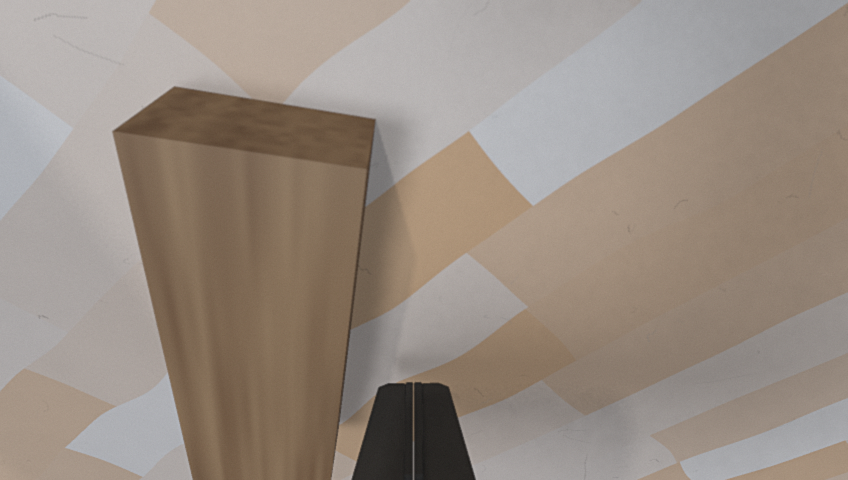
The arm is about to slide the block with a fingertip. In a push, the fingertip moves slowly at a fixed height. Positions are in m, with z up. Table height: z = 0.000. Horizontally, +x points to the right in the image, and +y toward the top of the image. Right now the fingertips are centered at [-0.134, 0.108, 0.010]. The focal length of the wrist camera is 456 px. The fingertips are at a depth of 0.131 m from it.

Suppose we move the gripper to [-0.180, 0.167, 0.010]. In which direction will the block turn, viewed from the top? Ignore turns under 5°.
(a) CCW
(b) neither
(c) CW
a
